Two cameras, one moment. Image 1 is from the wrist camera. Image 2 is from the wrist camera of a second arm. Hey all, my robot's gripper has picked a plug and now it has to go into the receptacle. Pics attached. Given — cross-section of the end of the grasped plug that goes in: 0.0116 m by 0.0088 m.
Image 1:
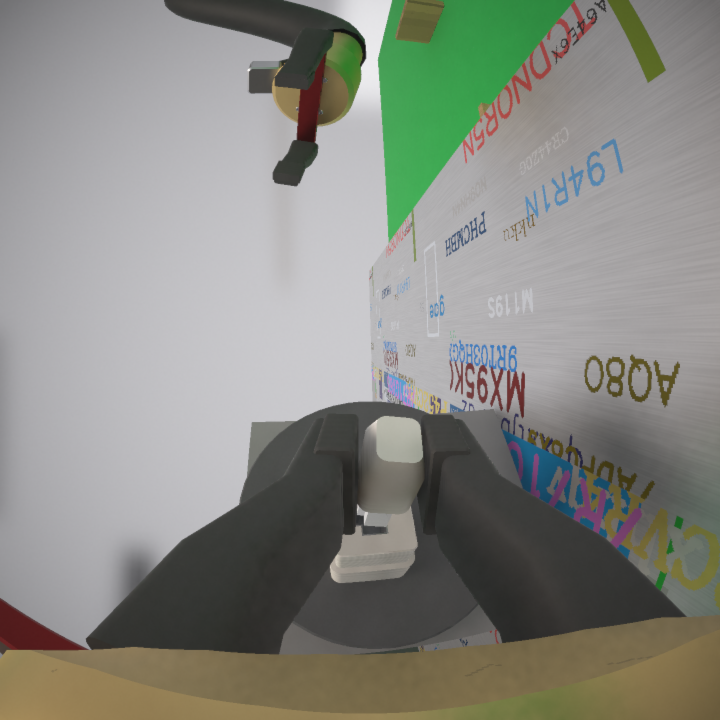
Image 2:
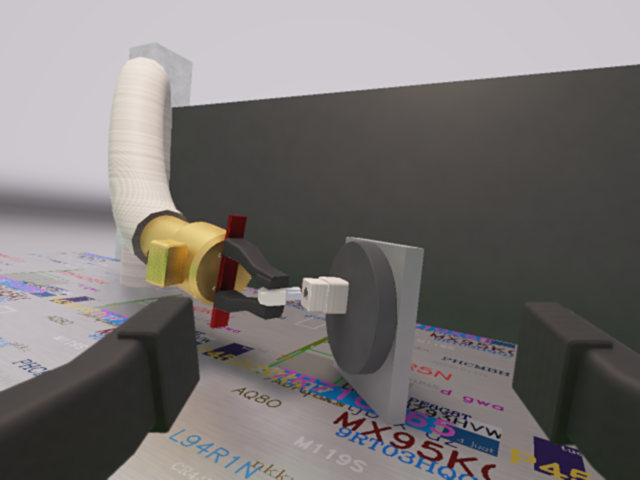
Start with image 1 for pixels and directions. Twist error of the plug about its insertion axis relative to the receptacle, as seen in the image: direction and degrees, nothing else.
clockwise 8°
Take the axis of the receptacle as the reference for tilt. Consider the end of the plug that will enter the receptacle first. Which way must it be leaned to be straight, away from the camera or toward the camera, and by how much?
Away from the camera, 5°
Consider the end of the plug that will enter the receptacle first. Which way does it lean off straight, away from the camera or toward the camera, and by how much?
Toward the camera, 5°
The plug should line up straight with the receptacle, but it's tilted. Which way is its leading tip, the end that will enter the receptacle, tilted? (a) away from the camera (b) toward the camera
b
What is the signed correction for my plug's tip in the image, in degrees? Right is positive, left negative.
3°
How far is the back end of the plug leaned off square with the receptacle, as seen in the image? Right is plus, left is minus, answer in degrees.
3°
